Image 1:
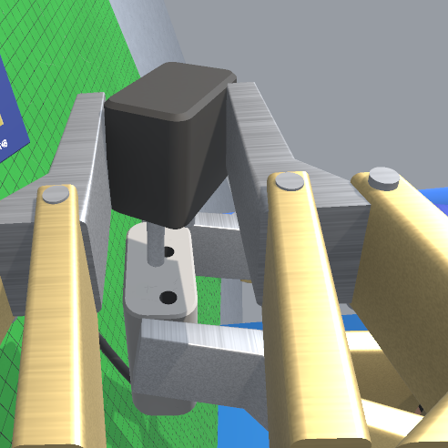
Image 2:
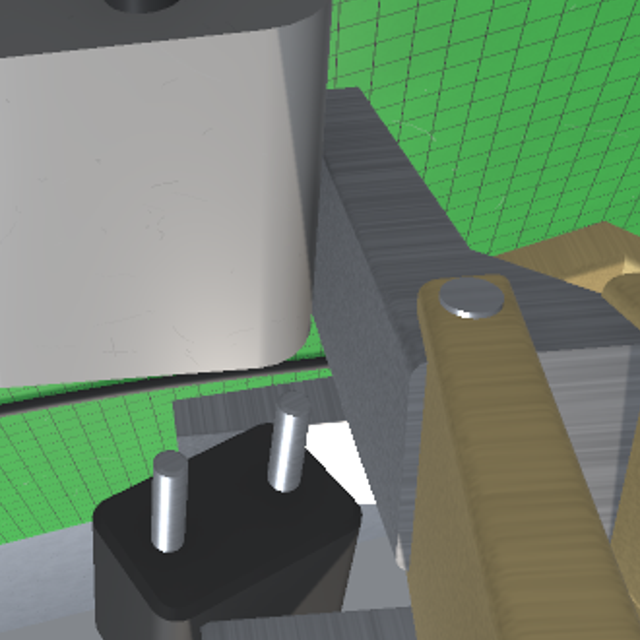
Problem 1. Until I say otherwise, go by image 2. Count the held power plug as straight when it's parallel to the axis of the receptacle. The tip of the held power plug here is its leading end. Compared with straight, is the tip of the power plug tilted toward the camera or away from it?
The tip is tilted 2° away from the camera.
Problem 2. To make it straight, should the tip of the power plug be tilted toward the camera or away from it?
The tip should be tilted 2° toward the camera.
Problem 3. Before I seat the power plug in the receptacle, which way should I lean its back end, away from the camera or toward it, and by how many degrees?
Away from the camera, by 2 degrees.
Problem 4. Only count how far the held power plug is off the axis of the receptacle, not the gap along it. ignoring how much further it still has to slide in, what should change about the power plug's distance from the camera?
make it farther
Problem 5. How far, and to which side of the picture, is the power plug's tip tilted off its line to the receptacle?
4° to the right
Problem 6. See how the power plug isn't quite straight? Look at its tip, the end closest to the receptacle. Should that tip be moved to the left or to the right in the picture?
Left
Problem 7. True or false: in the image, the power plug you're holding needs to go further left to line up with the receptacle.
True
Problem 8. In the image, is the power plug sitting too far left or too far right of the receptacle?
Right
